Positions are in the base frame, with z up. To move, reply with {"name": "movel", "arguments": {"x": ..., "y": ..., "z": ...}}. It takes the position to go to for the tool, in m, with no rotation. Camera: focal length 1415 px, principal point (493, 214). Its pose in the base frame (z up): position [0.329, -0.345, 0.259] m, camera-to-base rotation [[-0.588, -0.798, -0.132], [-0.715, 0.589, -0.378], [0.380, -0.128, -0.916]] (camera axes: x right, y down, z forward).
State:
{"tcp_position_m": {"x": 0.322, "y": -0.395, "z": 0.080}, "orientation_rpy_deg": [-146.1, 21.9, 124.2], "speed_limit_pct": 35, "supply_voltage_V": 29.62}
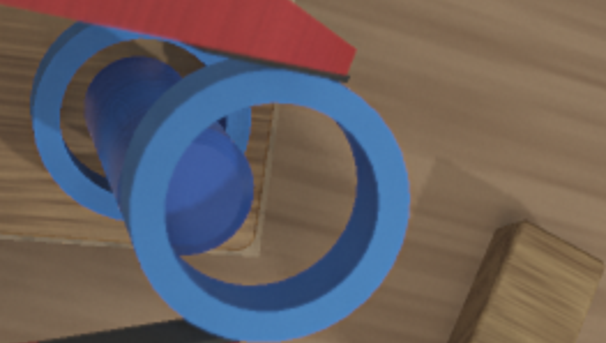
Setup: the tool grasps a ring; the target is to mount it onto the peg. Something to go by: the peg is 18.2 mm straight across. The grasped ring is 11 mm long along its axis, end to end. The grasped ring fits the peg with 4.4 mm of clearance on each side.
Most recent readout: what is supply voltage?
29.62 V

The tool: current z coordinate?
0.080 m

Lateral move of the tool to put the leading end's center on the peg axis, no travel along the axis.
{"name": "movel", "arguments": {"x": 0.325, "y": -0.387, "z": 0.079}}
